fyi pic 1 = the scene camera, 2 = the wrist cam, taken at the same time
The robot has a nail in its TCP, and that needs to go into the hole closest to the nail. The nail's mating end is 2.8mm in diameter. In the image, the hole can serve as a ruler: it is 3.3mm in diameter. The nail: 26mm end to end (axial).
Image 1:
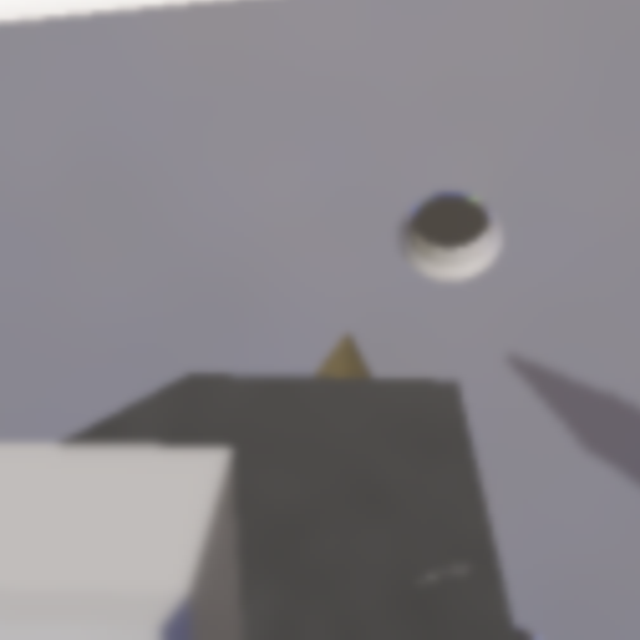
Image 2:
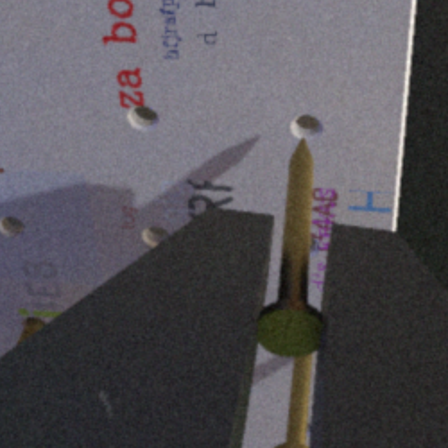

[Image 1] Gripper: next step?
Swing the nail's rear end 2° to the far side, pivoting on its tip. Move the nail 3.9 mm right and 0.5 mm to the near side. Then guide it straight in.
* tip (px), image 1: (347, 338)
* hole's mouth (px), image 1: (450, 236)
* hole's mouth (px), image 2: (306, 127)
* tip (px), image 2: (303, 138)
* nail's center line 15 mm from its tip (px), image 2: (296, 235)
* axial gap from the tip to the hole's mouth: 6.7 mm
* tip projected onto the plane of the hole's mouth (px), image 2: (307, 103)
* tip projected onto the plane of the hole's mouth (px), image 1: (352, 246)
